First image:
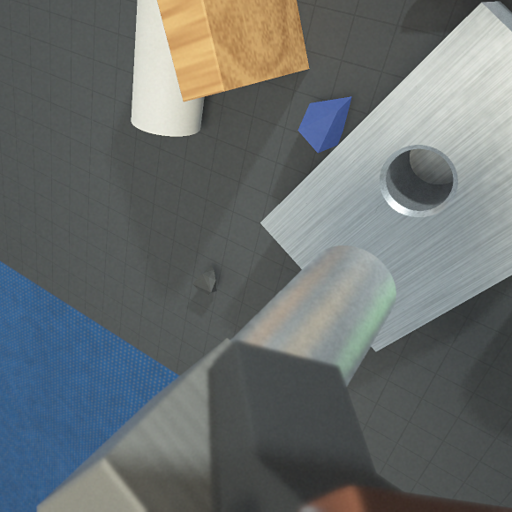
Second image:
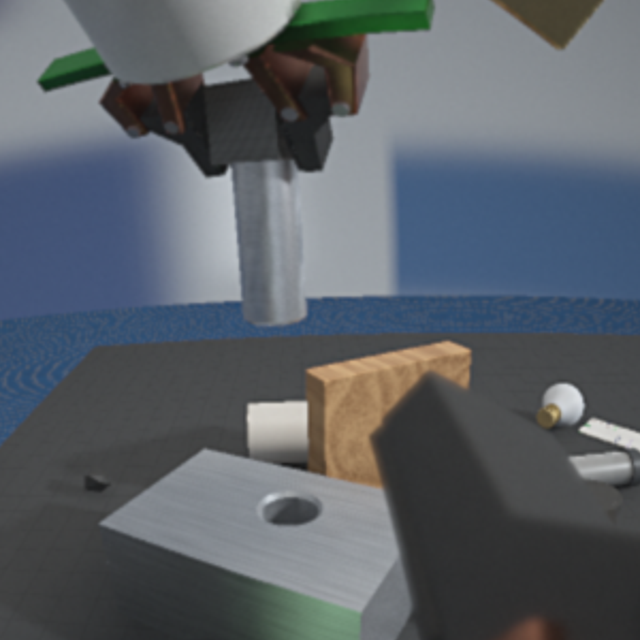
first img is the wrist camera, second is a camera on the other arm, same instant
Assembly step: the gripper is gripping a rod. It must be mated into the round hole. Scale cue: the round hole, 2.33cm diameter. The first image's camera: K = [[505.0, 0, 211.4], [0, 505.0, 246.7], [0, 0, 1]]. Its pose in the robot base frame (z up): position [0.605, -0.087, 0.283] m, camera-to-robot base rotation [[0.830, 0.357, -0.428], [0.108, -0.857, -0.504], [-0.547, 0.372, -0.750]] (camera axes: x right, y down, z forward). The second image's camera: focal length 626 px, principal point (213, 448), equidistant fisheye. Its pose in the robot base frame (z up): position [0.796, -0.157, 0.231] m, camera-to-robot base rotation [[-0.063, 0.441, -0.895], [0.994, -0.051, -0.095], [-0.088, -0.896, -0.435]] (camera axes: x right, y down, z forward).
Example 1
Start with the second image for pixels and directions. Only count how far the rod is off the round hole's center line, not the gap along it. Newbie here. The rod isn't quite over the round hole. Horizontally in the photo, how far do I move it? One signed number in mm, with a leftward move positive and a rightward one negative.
-2 mm

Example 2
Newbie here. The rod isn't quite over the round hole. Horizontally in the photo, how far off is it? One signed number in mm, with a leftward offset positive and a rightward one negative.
+2 mm

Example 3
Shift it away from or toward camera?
Away

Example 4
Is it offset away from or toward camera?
Toward
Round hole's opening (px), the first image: (417, 181)
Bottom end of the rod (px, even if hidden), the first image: (351, 285)
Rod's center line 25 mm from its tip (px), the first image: (310, 337)
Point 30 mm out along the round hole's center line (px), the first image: (394, 208)
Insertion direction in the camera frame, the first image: [0.55, -0.37, 0.75]
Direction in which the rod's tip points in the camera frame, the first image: [0.55, -0.37, 0.75]
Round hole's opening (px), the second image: (289, 507)
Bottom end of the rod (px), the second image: (274, 318)
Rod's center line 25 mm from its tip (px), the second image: (270, 247)
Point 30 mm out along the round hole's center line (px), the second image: (287, 440)
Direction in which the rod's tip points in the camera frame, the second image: [0.09, 0.90, 0.44]
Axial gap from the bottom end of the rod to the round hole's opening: 79 mm
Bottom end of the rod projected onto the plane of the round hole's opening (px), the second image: (284, 513)
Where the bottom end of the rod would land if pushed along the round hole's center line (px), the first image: (425, 191)
